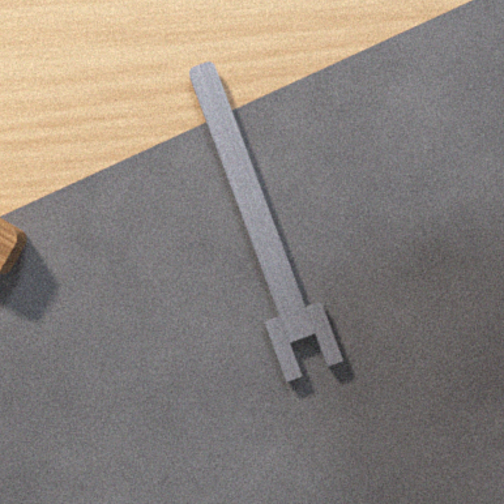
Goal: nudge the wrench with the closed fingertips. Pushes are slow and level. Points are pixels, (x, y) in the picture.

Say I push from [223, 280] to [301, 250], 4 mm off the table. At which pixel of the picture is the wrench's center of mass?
[262, 232]

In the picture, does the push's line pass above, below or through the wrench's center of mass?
Below it

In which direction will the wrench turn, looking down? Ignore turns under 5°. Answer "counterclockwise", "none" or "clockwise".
counterclockwise
